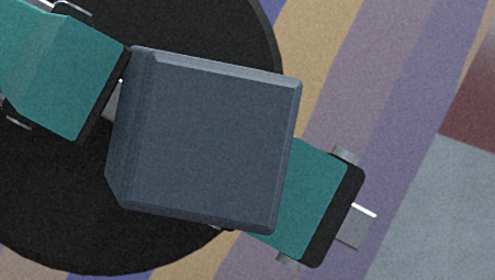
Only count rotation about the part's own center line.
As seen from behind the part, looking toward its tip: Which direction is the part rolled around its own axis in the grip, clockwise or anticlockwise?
clockwise
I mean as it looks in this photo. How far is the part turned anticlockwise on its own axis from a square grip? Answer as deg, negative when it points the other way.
17
